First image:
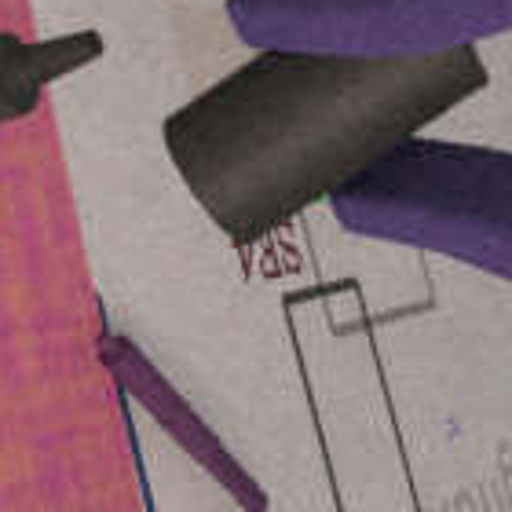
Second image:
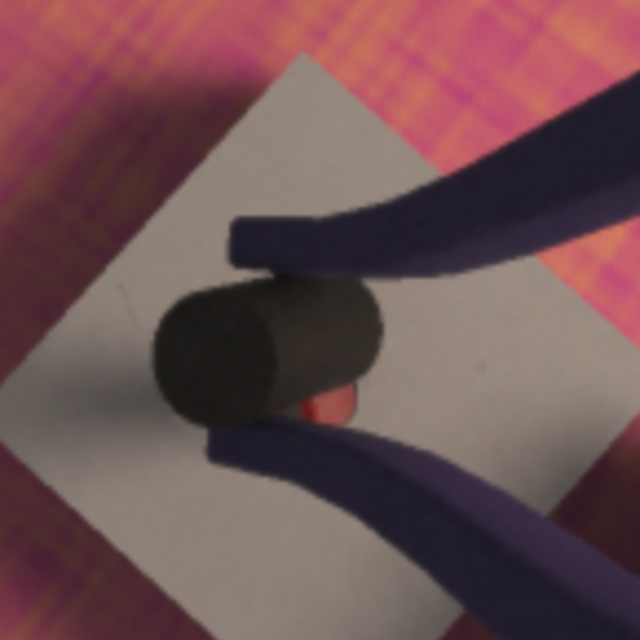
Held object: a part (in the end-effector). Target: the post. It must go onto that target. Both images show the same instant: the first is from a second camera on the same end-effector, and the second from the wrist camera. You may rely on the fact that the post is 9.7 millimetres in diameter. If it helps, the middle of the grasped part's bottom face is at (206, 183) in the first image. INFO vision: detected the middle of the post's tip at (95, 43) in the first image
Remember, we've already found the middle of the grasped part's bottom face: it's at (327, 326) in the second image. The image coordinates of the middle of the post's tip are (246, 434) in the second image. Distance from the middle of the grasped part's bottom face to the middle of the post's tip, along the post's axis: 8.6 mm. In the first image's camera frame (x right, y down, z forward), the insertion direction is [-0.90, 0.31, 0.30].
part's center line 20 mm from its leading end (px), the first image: (377, 66)
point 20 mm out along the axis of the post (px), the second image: (225, 445)
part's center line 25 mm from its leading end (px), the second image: (227, 355)
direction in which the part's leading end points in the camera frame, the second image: [0.36, -0.06, 0.93]
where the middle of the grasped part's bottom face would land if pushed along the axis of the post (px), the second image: (332, 326)
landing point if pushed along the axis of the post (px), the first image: (131, 207)
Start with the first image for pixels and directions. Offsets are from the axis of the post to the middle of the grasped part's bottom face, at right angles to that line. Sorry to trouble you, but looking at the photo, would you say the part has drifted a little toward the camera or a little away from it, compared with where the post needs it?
toward
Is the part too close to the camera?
Yes.
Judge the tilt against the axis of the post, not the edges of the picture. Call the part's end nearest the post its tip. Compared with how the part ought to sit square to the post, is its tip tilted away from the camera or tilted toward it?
Toward it
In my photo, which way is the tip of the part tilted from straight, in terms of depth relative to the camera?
Toward the camera
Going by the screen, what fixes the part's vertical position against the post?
Bring it higher
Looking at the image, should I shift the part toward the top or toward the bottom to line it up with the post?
Shift it toward the top of the image.
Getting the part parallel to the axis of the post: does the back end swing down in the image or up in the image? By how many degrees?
down, 15 degrees
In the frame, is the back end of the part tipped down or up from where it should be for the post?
up
